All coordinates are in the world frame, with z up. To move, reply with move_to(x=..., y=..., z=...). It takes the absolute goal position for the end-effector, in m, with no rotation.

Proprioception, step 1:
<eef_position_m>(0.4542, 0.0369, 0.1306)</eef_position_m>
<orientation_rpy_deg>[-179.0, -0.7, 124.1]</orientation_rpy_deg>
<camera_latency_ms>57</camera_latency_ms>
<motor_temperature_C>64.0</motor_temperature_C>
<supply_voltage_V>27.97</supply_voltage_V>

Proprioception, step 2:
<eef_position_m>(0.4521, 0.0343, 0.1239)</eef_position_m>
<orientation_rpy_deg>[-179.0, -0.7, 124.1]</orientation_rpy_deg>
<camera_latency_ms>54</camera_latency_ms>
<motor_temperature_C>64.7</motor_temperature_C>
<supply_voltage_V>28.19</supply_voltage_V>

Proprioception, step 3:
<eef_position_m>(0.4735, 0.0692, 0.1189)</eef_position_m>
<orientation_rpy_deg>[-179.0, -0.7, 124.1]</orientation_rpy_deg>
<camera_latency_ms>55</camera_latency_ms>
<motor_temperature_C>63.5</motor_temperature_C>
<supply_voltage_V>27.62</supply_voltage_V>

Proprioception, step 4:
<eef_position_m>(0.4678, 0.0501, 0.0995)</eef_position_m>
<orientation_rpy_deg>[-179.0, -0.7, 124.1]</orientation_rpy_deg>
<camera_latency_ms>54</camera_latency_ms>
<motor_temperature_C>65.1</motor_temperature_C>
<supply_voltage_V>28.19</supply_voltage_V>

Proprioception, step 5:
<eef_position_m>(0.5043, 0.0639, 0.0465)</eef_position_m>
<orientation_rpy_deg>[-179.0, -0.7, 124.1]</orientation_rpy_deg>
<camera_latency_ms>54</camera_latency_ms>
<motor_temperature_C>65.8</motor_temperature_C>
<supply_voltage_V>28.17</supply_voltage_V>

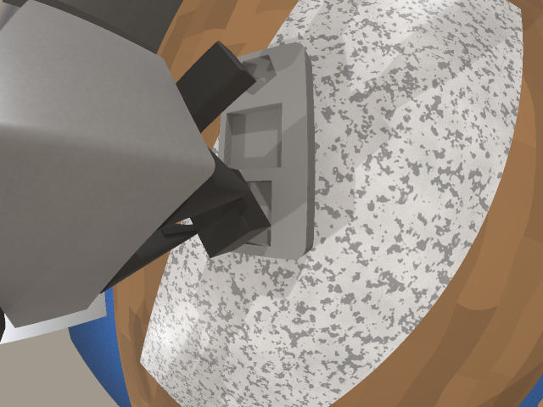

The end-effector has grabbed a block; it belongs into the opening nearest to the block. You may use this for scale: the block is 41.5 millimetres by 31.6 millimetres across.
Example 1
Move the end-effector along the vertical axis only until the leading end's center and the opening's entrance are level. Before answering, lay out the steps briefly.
Now at (0.5043, 0.0639, 0.0465)
Move by (0.0000, 0.0000, -0.0081)
x: 0.5043 + 0.0000 = 0.5043
y: 0.0639 + 0.0000 = 0.0639
z: 0.0465 - 0.0081 = 0.0384
Answer: move_to(x=0.5043, y=0.0639, z=0.0384)
